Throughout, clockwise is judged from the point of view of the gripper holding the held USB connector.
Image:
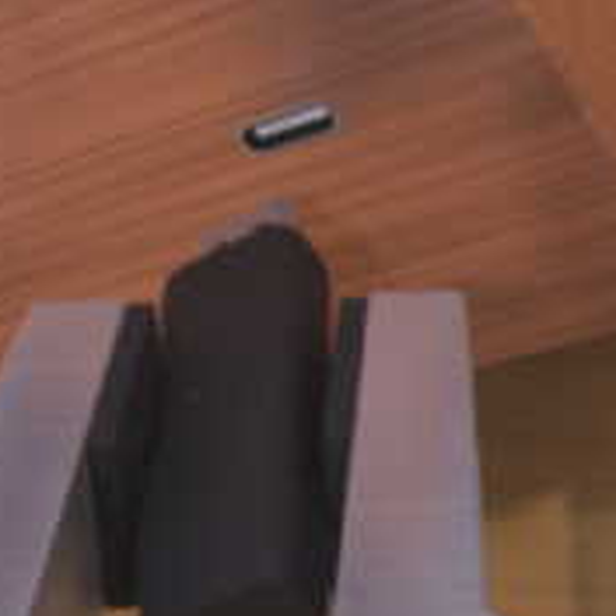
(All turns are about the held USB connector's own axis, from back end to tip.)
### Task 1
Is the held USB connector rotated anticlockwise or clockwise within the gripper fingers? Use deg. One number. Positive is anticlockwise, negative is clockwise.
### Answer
25
